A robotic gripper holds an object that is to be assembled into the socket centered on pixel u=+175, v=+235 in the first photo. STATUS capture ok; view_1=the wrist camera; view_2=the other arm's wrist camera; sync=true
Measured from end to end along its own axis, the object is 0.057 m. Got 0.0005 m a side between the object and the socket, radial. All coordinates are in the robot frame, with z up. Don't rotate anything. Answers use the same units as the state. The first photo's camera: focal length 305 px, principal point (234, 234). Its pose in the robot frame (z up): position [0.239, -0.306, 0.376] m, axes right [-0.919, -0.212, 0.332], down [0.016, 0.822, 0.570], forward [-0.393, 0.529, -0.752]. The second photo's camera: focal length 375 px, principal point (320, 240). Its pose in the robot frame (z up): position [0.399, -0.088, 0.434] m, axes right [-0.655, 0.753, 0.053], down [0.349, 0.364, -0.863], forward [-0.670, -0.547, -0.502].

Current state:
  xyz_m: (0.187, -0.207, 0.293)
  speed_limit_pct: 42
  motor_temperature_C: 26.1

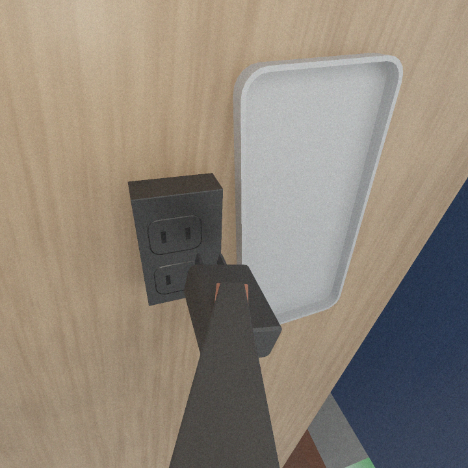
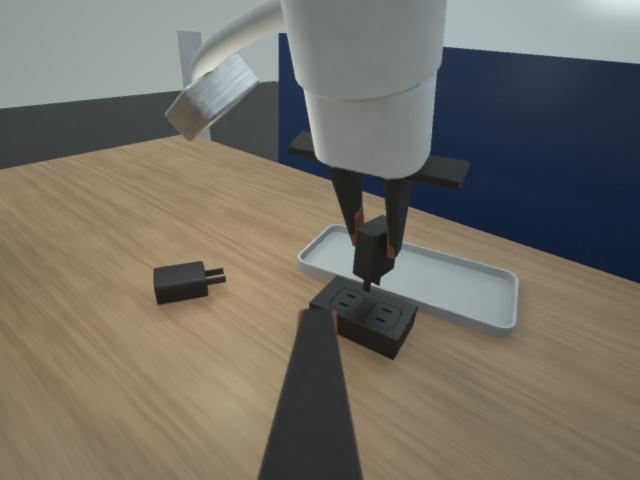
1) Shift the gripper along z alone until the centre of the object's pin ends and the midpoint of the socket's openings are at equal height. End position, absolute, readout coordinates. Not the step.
(0.187, -0.207, 0.285)
